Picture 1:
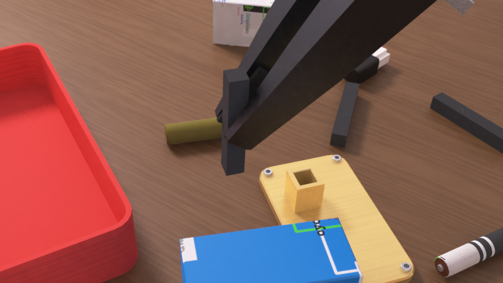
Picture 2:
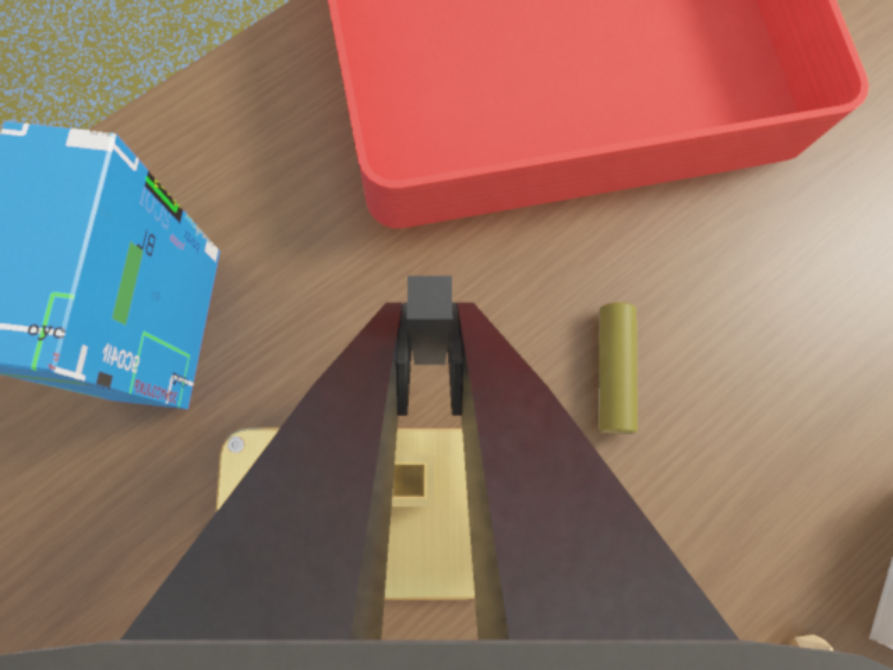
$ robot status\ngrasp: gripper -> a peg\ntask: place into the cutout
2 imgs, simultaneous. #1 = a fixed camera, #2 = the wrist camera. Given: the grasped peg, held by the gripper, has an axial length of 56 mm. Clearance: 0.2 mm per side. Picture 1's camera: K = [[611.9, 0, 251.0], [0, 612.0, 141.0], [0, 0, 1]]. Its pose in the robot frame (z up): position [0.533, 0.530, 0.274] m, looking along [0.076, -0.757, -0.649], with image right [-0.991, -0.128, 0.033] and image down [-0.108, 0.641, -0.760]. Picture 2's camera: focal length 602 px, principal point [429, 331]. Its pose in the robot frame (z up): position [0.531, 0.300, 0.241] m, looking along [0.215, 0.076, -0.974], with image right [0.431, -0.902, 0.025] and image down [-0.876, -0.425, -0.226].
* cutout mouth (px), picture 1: [305, 176]
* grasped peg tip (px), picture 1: [232, 167]
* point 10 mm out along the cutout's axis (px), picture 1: [307, 162]
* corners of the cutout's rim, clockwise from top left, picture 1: [293, 172], [310, 169], [317, 181], [300, 184]
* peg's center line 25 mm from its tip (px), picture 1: [234, 129]
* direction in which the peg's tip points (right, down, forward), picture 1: [-0.05, 0.75, 0.66]
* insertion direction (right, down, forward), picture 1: [-0.03, 0.76, 0.65]
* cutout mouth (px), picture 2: [408, 480]
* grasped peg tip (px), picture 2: [429, 349]
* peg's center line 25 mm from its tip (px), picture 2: [429, 330]
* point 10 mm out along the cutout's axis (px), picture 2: [408, 480]
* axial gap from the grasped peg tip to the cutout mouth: 10.7 mm
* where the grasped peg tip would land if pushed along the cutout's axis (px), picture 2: [428, 356]
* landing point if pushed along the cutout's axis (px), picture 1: [232, 183]
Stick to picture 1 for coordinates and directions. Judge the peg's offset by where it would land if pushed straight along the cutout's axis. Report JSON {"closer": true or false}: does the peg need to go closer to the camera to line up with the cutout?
{"closer": false}
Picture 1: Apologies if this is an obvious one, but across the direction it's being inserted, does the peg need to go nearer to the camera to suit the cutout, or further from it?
further
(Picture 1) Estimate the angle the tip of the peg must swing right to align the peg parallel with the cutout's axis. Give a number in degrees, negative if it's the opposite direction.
1
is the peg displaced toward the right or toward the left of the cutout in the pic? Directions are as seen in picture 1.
toward the left
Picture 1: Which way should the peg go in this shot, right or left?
It should go right.
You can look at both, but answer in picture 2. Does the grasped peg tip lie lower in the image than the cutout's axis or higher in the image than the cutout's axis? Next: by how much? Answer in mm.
37.5 mm higher
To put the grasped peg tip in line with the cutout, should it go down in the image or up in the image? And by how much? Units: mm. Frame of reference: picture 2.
37.5 mm down
